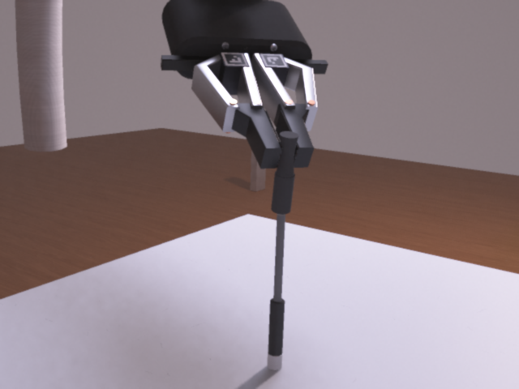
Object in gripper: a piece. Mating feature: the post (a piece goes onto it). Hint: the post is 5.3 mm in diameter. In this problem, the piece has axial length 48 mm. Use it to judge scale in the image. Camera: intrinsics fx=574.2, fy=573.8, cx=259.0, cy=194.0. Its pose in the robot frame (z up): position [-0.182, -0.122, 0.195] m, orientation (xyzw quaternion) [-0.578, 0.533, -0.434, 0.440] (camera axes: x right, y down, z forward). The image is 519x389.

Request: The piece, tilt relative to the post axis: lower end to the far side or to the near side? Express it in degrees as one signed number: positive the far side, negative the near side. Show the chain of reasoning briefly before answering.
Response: If it were straight, the piece would be seen about 75° from end-on
It's seen about 63° from end-on
Its upper end leans 75 - 63 = 12° to the near side, so its lower end points to the far side
Final answer: +12

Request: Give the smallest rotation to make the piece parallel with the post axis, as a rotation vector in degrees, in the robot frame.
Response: [-4, 12, 0]

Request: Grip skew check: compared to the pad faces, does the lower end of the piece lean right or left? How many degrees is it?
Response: right, 1°

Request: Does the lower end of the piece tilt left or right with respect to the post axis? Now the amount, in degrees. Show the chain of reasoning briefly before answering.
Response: Lower end at (280, 210)
30 mm back along its center line: (286, 164)
If it were straight, that would be at (282, 160)
The difference has a component of 3.2 px right
At about 1.72 px/mm, that's 3.2 / 1.72 = 1.9 mm
Its upper end leans asin(1.9 / 30) = 4° that way, so its lower end points left
Final answer: left, 4°

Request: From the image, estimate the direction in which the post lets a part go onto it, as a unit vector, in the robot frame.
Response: [0.00, 0.00, -1.00]

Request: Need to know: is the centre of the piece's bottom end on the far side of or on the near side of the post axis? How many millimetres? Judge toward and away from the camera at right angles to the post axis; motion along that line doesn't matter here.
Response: Unclear from this view: probably between 7.0 mm to the near side and 3.0 mm to the far side. I'd look again from closer, or from another side.

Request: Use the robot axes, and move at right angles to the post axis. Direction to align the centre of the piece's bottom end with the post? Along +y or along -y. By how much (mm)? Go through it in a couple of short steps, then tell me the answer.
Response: Move right ≈ 0.3 mm, along [0.01, -1.00, 0.00]
Move to the far side ≈ 1.1 mm, along [1.00, 0.01, 0.00]
y: 0.3 × -1.0 + 1.1 × 0.01 = -0.3 mm
Final answer: -y, 0.3 mm
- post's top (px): (281, 214)
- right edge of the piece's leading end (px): (290, 211)
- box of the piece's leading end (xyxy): [271, 205, 290, 214]
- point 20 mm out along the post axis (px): (282, 182)
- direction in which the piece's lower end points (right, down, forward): [-0.08, 0.89, 0.44]
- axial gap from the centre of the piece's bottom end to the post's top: 3.0 mm
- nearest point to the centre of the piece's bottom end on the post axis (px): (281, 209)
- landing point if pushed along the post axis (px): (280, 214)
